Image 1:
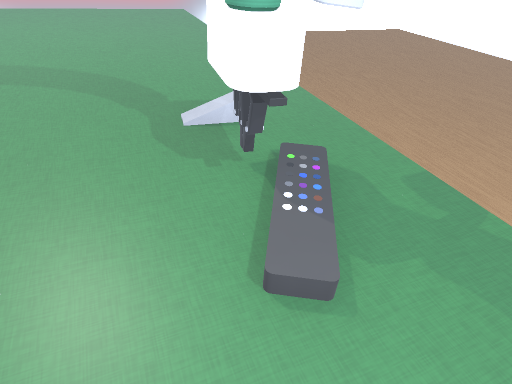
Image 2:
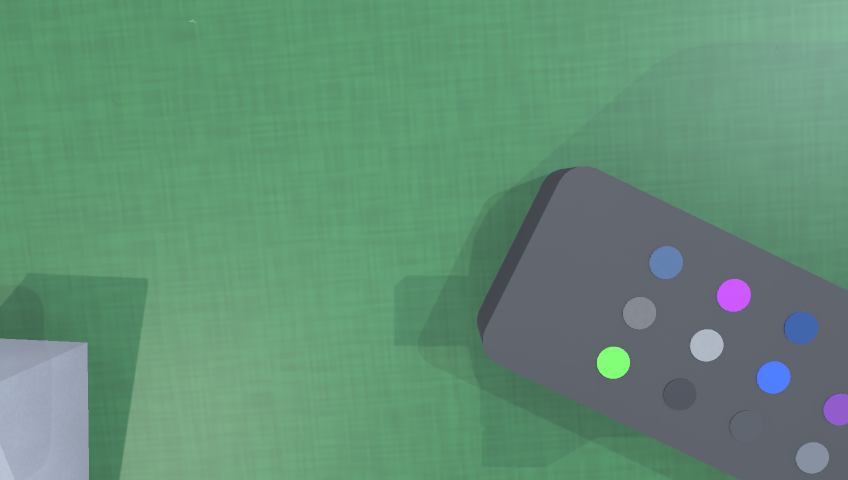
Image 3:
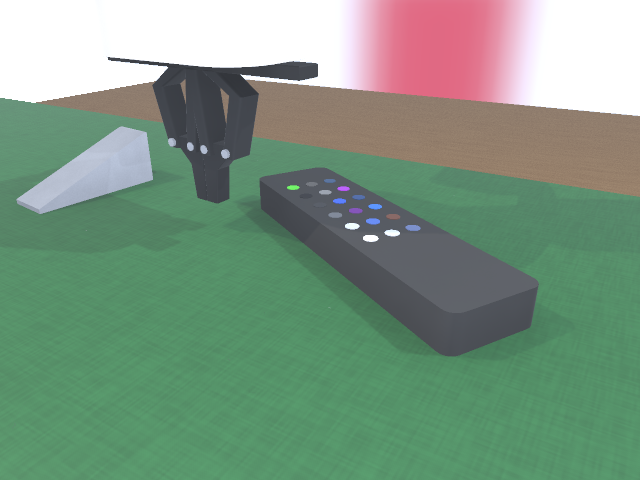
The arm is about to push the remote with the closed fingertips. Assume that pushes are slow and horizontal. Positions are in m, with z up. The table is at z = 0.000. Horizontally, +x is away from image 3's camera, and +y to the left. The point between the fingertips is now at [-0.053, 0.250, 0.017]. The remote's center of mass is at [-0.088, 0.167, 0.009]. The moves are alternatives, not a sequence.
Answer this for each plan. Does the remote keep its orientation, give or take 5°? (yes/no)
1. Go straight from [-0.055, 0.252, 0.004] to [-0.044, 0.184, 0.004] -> no
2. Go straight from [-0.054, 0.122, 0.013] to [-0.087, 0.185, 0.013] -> no
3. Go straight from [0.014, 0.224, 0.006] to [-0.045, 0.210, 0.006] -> no
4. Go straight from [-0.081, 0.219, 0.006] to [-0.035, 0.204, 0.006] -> no
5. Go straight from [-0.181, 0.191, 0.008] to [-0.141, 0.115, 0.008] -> no
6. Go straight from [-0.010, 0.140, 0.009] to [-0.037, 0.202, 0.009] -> no
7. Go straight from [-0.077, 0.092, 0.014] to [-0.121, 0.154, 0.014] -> no
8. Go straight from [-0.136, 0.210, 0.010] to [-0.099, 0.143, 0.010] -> no
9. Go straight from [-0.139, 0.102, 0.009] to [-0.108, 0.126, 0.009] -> yes
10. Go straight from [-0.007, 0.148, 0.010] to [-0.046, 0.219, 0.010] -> no
